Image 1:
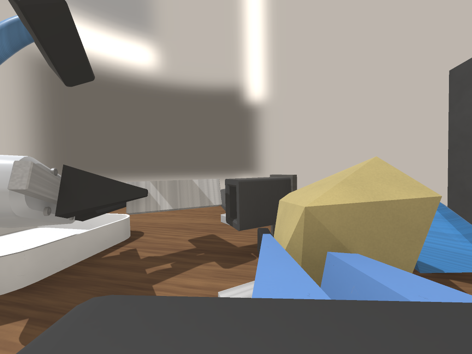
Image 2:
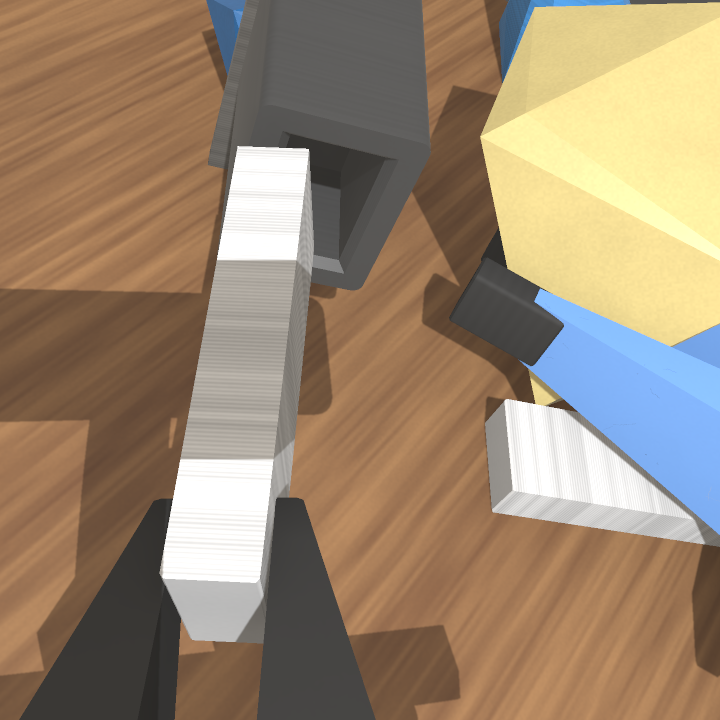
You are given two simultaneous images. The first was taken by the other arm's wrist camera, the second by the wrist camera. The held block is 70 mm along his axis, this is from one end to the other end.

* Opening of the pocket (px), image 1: x=231, y=203
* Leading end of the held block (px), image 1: x=219, y=192
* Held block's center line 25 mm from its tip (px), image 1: x=190, y=194
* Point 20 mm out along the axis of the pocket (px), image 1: x=209, y=205
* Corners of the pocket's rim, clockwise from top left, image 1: x=227, y=186, x=235, y=187, x=236, y=221, x=228, y=217
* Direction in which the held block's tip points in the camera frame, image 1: [0.93, -0.03, 0.38]
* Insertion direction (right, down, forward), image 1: [0.91, -0.03, 0.42]
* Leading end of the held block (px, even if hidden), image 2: x=278, y=198
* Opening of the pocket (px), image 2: x=316, y=209
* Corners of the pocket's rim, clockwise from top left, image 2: x=290, y=140, x=386, y=164, x=338, y=266, x=253, y=248
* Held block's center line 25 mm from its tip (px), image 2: x=262, y=317
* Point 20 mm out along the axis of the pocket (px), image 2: x=312, y=295
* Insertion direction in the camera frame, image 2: [0.00, -0.83, 0.56]
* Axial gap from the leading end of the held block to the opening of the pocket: 8.2 mm
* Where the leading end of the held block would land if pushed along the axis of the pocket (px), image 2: x=281, y=163
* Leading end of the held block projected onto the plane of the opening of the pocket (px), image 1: x=227, y=191
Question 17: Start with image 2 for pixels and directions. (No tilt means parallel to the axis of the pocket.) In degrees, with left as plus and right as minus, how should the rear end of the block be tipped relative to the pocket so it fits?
-2°
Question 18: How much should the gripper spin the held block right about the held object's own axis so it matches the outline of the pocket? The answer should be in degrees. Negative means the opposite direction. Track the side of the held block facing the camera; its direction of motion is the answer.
17
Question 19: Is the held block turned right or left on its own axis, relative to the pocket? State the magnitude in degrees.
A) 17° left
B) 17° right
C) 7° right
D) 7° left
A
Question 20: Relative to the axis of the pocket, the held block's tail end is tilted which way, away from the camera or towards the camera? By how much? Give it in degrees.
1° towards
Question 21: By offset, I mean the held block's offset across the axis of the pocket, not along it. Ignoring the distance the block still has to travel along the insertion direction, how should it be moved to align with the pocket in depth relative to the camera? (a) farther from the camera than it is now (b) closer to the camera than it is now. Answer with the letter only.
a
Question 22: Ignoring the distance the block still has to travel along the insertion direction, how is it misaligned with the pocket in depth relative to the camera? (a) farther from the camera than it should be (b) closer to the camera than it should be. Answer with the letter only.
b
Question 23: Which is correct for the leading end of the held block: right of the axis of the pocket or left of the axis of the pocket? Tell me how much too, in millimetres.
6.6 mm left
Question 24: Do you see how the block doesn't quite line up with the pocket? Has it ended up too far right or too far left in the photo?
It's ended up too far left.
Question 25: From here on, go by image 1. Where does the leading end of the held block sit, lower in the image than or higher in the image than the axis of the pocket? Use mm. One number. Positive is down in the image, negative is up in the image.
-10.0
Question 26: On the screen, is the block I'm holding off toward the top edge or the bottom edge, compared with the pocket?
top
